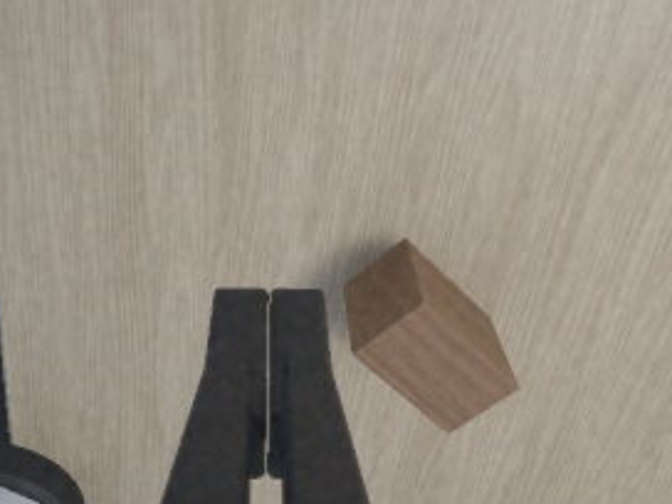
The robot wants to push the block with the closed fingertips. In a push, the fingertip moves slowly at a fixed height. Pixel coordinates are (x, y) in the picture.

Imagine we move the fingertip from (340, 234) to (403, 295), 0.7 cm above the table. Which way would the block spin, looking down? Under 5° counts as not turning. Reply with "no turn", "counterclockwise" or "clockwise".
no turn
